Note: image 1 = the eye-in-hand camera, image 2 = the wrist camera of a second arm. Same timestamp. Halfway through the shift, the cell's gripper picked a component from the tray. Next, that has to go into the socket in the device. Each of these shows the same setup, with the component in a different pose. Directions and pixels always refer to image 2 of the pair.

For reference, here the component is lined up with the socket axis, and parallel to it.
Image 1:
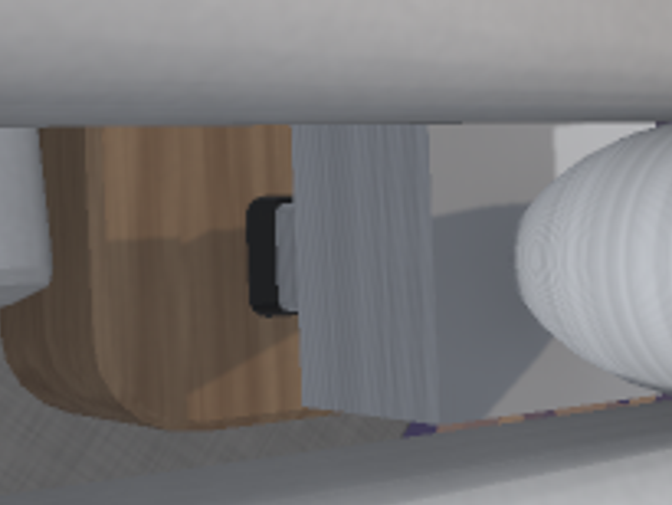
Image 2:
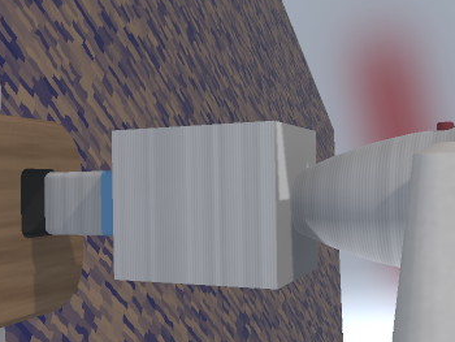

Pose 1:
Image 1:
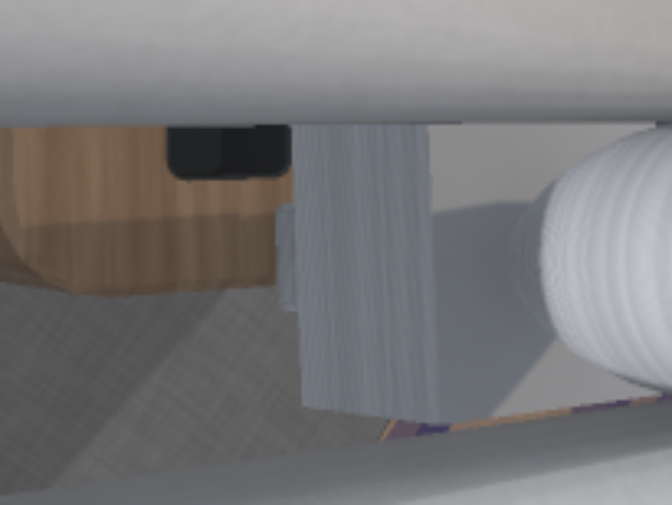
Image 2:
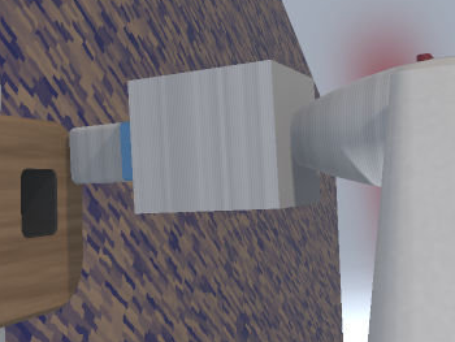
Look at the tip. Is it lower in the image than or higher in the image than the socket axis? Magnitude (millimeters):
Higher, 6.2 mm

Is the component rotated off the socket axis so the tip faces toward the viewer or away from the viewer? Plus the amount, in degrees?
Away, 2°

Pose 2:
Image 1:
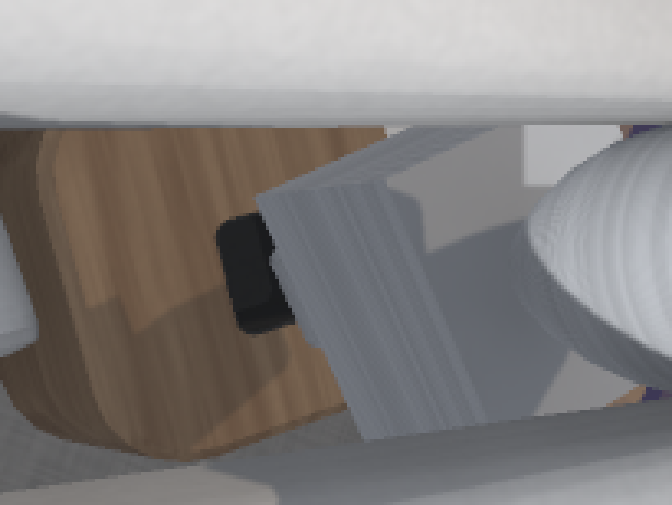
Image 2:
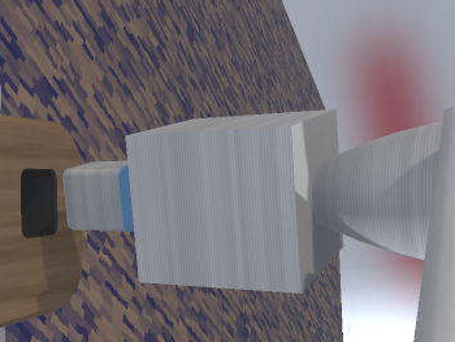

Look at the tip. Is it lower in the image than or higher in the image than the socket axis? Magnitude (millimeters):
Higher, 1.0 mm

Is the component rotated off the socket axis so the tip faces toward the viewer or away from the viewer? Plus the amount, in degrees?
Away, 2°
